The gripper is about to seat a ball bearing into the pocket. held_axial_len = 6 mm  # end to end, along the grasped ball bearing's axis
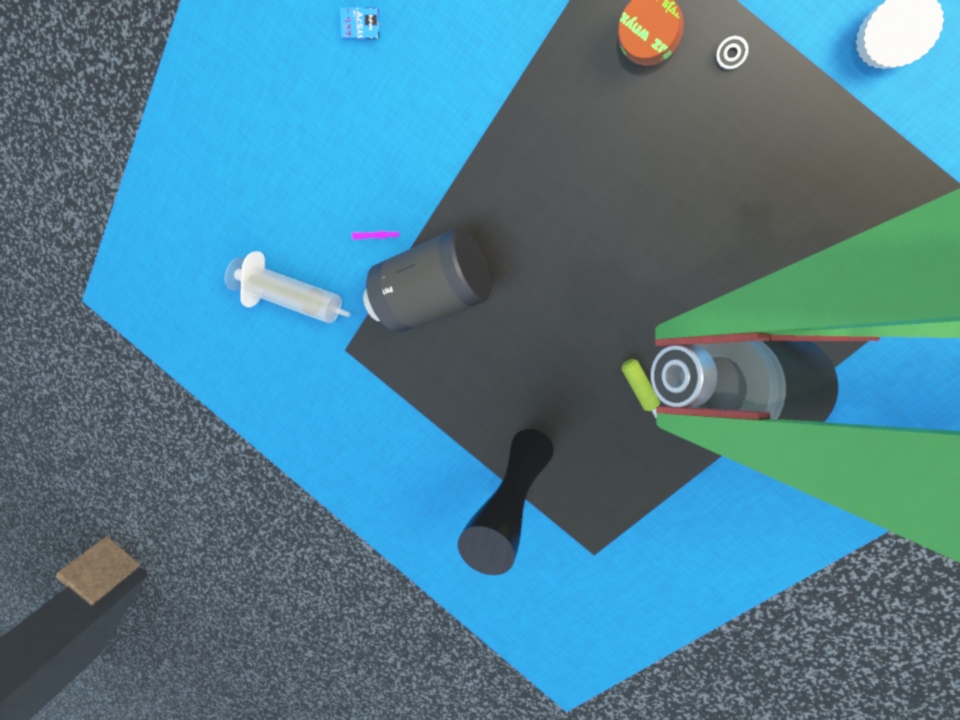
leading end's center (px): [689, 375]
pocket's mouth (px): [716, 387]
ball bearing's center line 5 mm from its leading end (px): [677, 376]
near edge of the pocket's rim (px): [745, 387]
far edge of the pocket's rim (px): [690, 387]
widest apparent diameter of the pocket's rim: 62 px
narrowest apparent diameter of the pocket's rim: 54 px
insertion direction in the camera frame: [0.85, 0.01, 0.53]
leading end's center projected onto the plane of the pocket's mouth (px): [708, 375]

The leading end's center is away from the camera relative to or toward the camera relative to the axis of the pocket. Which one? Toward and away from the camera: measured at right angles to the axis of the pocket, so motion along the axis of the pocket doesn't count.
away

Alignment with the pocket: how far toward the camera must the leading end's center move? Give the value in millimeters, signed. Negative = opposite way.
2.4

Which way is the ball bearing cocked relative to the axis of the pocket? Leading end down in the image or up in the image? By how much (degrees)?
1° up
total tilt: 1°
